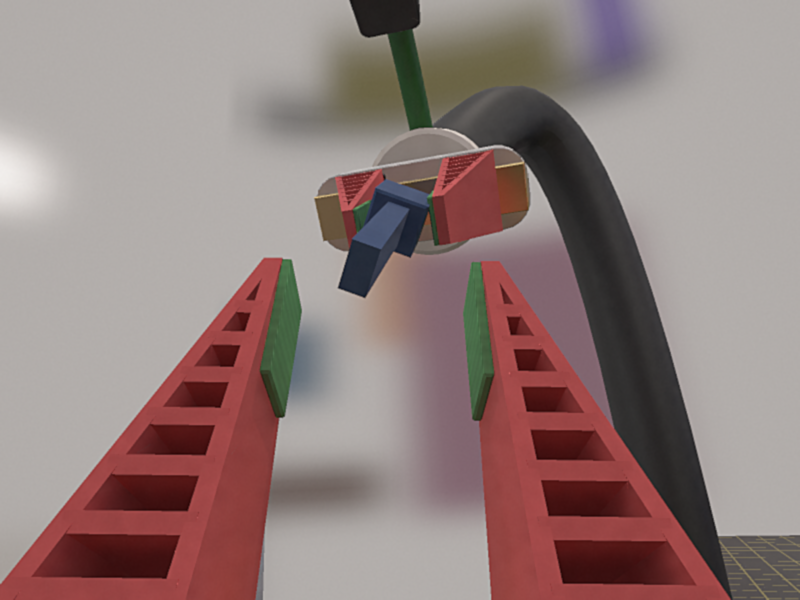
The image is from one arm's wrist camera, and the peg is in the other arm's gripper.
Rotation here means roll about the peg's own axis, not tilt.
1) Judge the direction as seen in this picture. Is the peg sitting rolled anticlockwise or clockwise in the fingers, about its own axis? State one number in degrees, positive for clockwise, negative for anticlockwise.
28
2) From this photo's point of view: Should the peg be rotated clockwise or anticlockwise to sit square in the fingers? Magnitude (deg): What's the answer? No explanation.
Anticlockwise, 28°
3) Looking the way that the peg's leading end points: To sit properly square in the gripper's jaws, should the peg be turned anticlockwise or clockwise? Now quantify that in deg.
Clockwise, 28°
